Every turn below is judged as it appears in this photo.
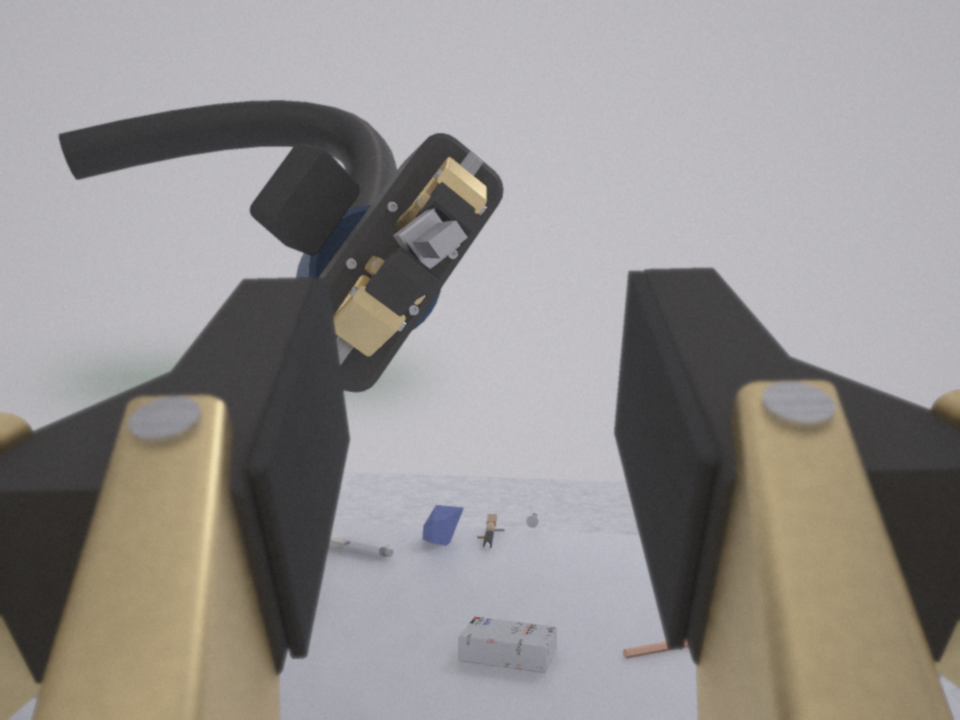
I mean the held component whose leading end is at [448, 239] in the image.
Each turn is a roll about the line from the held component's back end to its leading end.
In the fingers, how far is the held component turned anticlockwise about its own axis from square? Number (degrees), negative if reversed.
-16
